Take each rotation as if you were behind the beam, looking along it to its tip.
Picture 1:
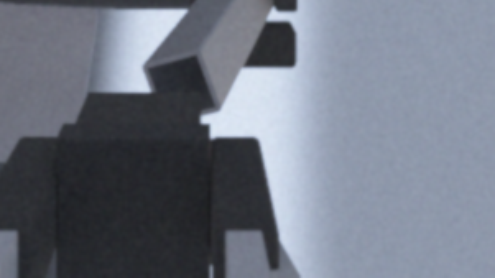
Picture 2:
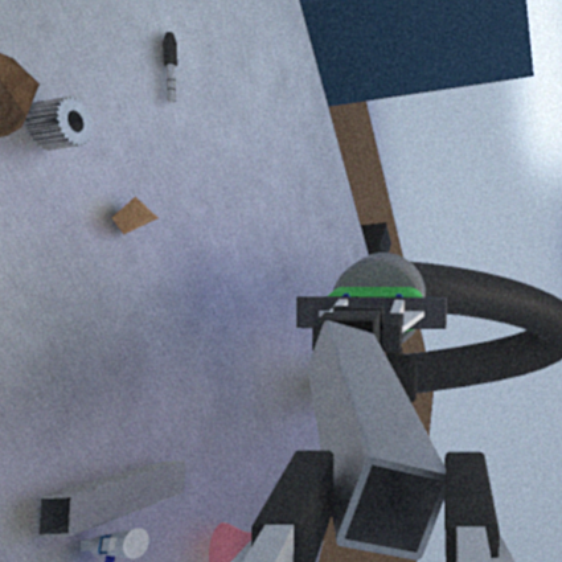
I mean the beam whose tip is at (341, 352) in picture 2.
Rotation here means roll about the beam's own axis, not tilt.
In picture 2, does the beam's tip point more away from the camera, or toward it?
Away
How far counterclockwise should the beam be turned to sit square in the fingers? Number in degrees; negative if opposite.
21
